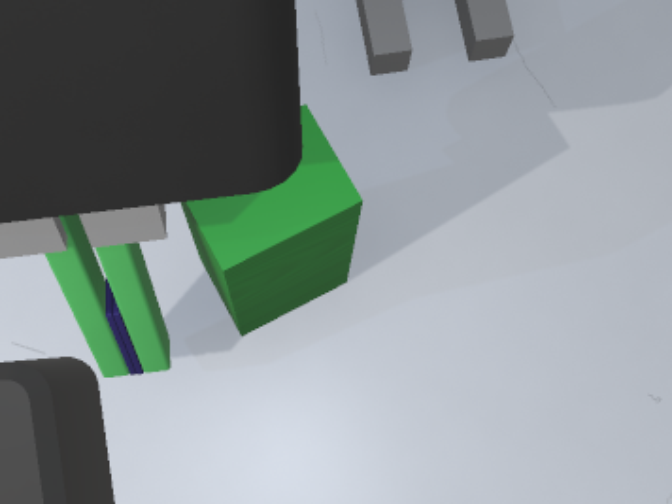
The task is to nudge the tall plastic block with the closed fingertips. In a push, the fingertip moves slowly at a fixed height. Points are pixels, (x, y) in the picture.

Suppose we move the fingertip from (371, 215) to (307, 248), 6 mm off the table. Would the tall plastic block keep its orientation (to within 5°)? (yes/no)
yes
